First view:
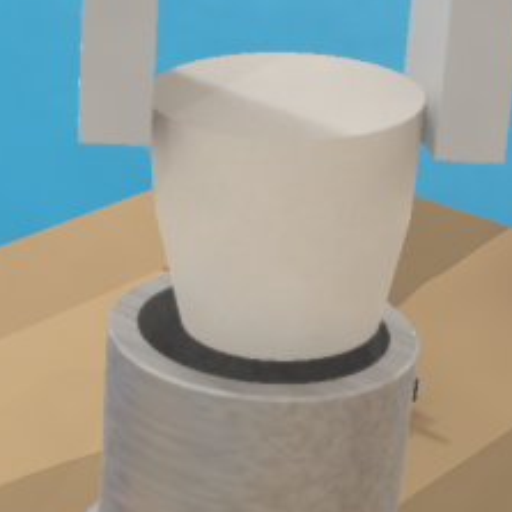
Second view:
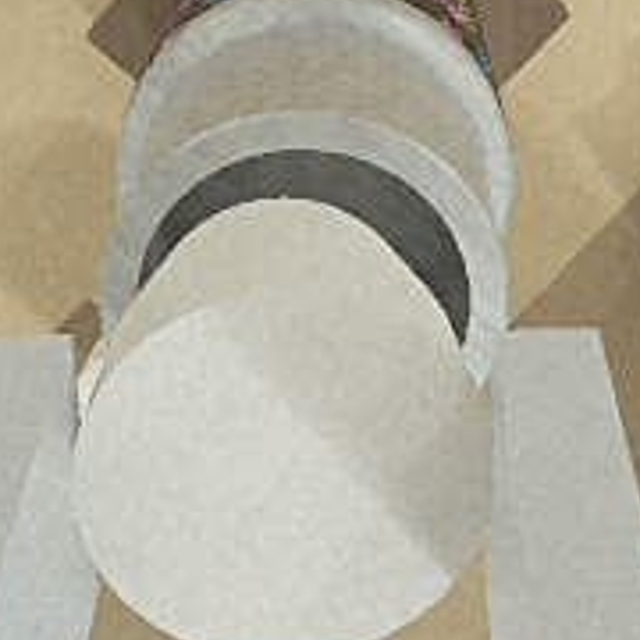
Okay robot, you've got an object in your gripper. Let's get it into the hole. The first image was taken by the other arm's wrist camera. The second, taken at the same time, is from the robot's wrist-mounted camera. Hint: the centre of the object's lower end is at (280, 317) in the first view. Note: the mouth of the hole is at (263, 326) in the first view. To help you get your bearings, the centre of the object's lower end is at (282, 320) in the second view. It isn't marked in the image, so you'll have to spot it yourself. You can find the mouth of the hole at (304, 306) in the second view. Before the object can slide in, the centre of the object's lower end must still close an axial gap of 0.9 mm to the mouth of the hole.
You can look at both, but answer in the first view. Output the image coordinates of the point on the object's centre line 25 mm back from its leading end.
(285, 105)
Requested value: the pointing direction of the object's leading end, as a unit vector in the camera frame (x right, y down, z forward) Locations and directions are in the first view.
[-0.02, 0.88, 0.48]
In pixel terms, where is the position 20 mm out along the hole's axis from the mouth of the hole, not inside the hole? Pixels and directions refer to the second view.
(294, 421)
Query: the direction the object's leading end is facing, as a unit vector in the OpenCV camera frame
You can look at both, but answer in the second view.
[-0.10, -0.35, 0.93]
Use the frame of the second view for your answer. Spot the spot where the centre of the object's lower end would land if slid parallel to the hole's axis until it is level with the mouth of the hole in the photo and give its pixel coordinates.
(282, 315)
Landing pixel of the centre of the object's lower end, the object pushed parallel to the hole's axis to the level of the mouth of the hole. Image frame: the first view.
(279, 324)
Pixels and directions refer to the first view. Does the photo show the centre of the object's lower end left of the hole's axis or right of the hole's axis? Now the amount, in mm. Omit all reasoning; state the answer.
Right, 1.8 mm
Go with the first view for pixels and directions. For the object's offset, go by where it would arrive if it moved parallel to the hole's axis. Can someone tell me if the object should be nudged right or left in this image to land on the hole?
It should be nudged left.
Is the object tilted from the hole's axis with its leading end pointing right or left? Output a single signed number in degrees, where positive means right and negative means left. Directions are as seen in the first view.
+4
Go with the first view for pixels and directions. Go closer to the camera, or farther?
Closer.
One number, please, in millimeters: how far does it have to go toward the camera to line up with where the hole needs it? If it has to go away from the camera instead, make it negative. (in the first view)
+1.1 mm
